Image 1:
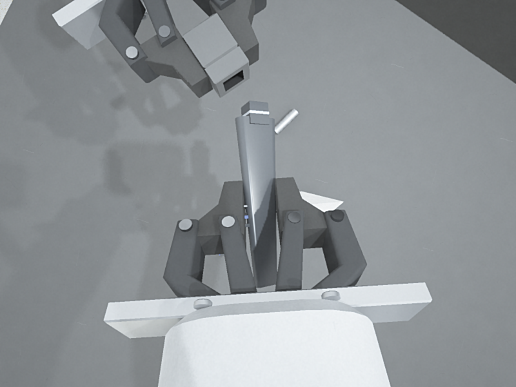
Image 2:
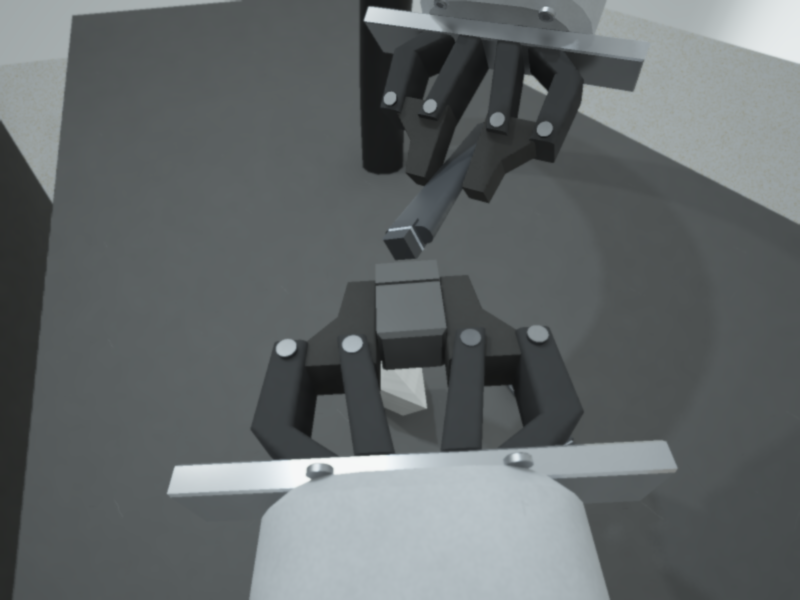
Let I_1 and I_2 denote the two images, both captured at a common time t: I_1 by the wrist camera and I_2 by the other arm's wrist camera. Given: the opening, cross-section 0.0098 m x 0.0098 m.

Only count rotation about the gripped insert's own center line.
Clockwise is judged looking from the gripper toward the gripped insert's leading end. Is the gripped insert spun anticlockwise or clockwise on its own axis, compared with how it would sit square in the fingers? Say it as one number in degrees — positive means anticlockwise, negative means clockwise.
-27
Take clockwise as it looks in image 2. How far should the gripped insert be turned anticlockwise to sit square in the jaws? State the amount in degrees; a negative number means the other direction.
-27
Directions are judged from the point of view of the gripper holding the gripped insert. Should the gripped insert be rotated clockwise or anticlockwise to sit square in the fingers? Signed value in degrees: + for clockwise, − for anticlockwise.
-27
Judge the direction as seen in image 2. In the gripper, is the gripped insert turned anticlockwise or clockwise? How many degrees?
27° anticlockwise
